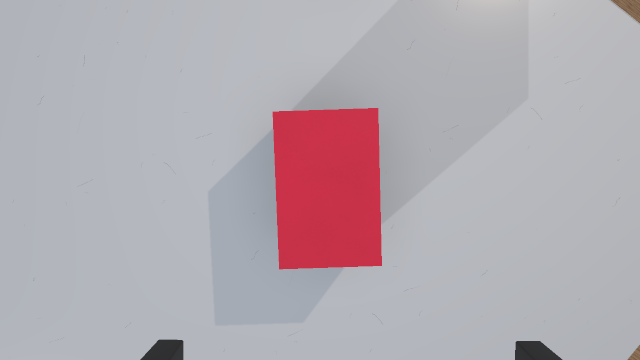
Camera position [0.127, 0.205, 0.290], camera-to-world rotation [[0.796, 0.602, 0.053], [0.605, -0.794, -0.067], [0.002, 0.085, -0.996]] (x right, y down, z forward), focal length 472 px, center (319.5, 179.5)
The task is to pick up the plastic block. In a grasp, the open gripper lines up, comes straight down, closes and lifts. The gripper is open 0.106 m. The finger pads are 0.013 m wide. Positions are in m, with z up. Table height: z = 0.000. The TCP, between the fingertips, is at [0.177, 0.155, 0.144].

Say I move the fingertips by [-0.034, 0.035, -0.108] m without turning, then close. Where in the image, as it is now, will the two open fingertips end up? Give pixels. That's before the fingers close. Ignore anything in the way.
[226, 180] and [423, 180]

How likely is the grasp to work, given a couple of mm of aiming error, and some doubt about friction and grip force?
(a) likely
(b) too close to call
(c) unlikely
a

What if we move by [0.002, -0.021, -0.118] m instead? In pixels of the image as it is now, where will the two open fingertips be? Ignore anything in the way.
[224, 294] and [409, 294]

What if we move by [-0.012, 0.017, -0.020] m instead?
[199, 278] and [495, 279]

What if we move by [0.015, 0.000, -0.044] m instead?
[242, 330] and [498, 331]

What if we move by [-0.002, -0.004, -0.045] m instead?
[204, 313] and [459, 314]

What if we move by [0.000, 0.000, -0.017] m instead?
[197, 337] and [494, 338]
